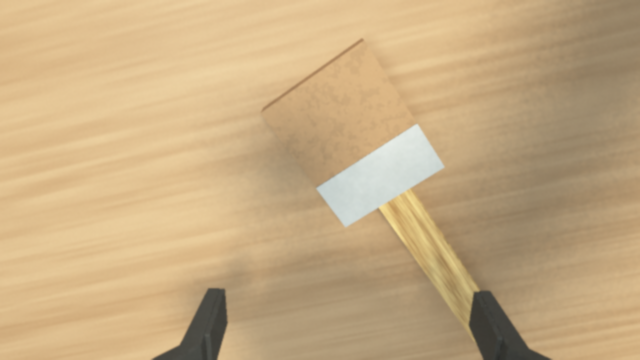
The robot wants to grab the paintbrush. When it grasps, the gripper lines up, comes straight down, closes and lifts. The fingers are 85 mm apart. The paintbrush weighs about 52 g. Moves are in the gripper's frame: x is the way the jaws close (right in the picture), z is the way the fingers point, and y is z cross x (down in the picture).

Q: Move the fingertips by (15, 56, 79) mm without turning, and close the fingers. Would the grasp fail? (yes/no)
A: yes

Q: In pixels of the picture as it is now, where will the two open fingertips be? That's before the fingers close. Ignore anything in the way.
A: (288, 301) and (443, 302)
